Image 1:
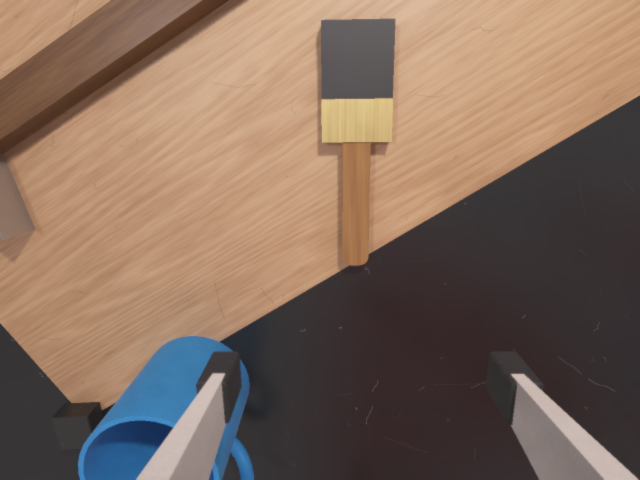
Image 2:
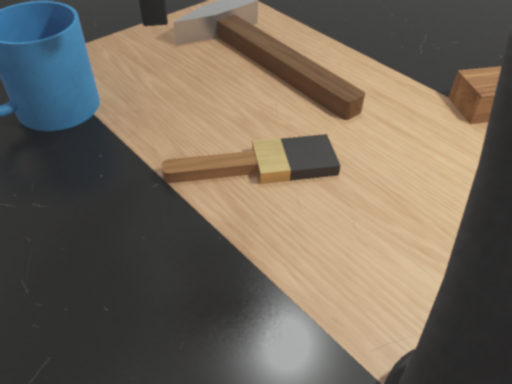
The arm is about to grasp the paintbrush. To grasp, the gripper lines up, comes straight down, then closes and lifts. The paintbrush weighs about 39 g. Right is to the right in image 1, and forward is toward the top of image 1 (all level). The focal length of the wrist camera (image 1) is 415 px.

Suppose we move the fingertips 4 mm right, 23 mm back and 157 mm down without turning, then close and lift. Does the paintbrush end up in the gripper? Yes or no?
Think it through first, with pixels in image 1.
Open fingertips: (293, 275) and (408, 274)
Their height above the table: 5 mm
Way in: clear.
Between the pads: nothing. They close 4 mm to the side of it.
Answer: No

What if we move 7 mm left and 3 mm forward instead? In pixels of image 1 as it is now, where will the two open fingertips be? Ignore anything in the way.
(219, 361) and (465, 361)

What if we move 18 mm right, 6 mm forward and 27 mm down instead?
(300, 317) and (510, 317)
